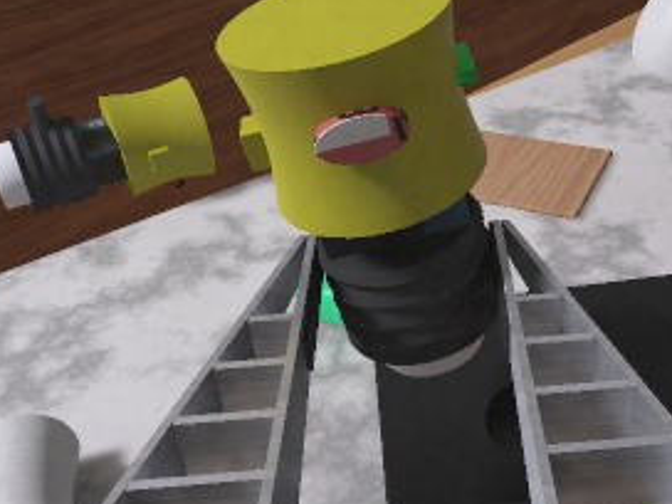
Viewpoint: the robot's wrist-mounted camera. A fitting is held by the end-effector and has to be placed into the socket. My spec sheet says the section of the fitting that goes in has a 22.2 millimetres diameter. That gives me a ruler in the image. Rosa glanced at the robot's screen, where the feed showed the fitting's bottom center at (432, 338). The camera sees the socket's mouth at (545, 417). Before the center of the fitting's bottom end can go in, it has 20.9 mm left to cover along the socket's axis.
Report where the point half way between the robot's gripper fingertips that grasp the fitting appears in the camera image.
(406, 239)

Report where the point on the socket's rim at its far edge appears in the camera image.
(540, 376)

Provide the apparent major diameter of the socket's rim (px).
120 px

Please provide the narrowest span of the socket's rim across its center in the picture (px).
87 px

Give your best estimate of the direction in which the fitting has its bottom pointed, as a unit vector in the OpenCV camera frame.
[0.19, 0.80, 0.58]

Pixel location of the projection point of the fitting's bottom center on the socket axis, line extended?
(545, 342)

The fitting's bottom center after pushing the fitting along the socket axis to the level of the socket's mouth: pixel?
(439, 413)

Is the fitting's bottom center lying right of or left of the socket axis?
left

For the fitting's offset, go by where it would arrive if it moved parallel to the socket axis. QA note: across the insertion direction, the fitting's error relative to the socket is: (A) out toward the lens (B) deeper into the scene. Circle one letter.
B

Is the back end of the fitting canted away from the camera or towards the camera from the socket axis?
towards

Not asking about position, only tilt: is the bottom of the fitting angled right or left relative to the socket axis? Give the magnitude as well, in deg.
right, 8.9°

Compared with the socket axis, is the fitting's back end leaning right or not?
no
